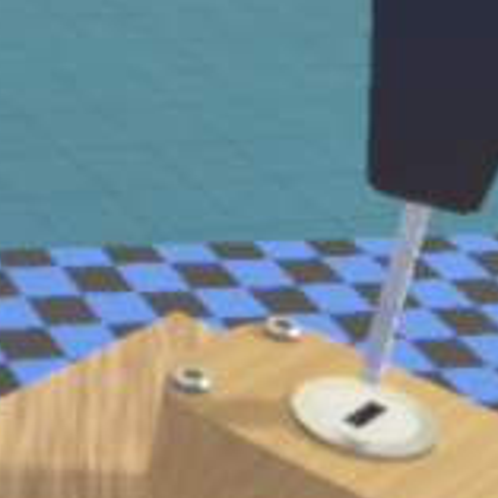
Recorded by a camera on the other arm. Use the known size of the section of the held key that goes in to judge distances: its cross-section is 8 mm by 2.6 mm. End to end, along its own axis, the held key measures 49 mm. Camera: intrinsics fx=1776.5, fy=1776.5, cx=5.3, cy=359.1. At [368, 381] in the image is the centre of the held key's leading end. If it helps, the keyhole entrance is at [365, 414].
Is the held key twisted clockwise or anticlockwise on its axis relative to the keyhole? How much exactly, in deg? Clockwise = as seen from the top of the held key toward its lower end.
anticlockwise, 18°
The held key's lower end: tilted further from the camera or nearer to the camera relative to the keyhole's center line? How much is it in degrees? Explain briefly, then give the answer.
If it were straight, the held key would be seen about 63° from end-on
It's seen about 73° from end-on
Its top leans 73 - 63 = 10° further from the camera, so its lower end points nearer to the camera
Answer: nearer, 10°
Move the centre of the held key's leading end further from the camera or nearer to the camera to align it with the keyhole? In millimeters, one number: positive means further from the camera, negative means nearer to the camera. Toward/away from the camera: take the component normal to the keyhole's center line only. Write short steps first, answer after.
Lower end at [368, 381], keyhole at [365, 414]
Gap along the axis ≈ 4.7 mm
Pushed straight in, it lands at [360, 412]
Its miss has a component of 1.1 px further from the camera
Scale that way ≈ 3.55 px/mm
Offset = 1.1 / 3.55 = 0.3 mm
Answer: -0.3
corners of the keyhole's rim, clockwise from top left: [340, 420], [371, 400], [390, 409], [359, 429]
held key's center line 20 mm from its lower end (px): [409, 237]
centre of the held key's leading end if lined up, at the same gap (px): [373, 384]
